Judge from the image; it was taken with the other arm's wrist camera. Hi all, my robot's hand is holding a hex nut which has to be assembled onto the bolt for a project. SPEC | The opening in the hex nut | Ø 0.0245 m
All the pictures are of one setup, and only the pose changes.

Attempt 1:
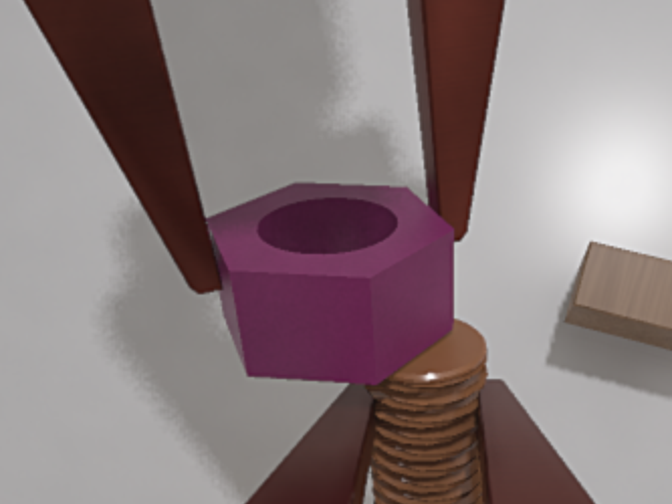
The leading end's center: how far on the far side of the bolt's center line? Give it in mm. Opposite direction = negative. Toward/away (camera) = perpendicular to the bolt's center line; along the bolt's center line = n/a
6.8
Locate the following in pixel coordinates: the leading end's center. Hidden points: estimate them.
(337, 323)
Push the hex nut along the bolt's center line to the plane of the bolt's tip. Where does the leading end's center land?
(337, 330)
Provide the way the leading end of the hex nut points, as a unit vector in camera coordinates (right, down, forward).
[0.00, 0.84, 0.55]

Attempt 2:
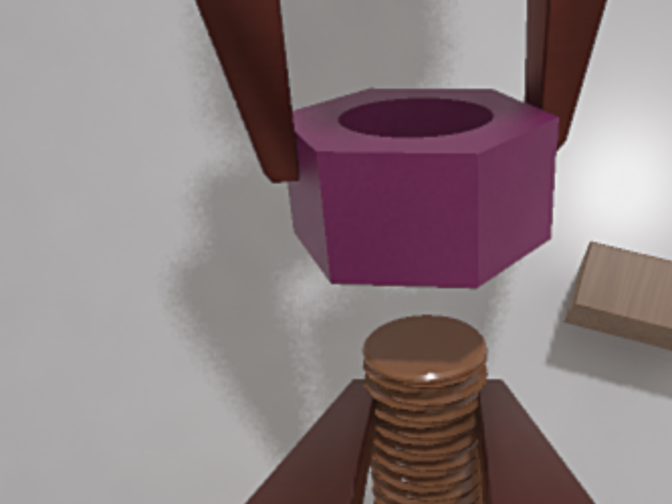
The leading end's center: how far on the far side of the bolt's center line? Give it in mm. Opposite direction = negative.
0.2
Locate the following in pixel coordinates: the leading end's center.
(420, 237)
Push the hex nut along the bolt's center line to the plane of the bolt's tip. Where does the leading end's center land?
(424, 342)
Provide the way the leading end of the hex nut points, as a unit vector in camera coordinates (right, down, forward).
[0.02, 0.85, 0.52]

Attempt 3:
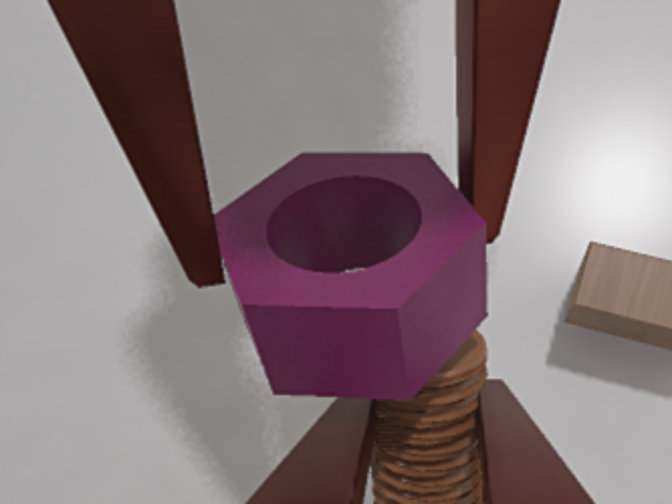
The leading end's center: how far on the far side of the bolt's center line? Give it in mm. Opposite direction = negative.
-2.2
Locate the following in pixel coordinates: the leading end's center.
(361, 313)
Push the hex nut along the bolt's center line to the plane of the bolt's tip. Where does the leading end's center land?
(365, 352)
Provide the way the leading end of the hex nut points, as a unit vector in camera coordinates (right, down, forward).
[0.05, 0.68, 0.73]

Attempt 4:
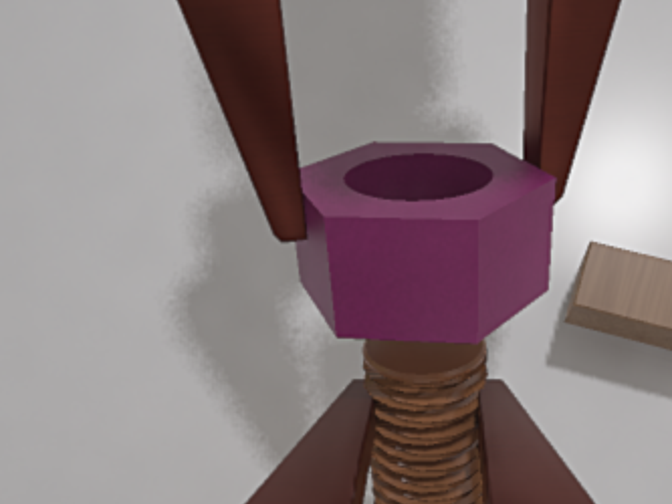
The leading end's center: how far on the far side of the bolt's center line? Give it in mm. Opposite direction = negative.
0.0
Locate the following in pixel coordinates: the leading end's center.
(422, 287)
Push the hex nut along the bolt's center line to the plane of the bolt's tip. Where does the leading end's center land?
(424, 342)
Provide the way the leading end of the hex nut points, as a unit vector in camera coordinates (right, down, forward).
[0.01, 0.86, 0.52]

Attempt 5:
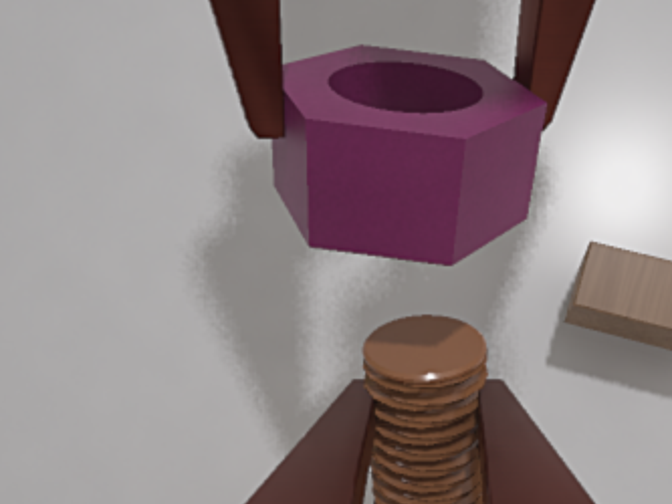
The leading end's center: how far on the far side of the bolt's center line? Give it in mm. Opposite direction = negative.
5.1
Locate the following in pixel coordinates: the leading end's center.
(399, 203)
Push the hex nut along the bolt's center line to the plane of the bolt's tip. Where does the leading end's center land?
(405, 330)
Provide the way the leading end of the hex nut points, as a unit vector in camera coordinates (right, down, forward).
[-0.09, 0.80, 0.60]
